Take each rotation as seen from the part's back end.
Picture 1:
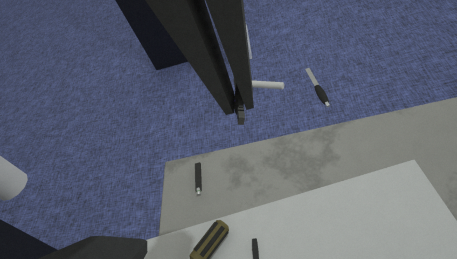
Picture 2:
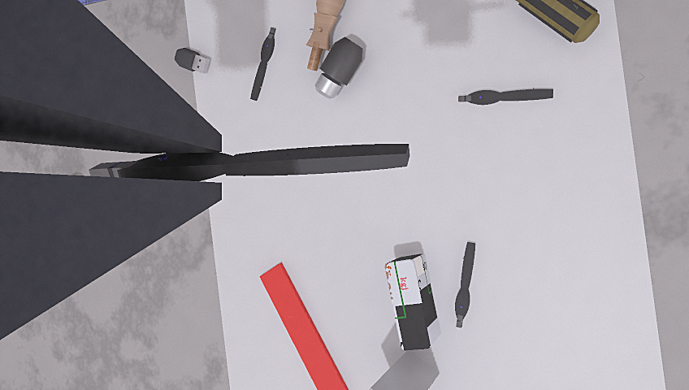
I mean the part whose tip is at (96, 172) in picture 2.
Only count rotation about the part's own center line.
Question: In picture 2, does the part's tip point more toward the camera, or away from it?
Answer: Away

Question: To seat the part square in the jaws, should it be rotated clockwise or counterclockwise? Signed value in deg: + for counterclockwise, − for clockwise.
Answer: -22.3
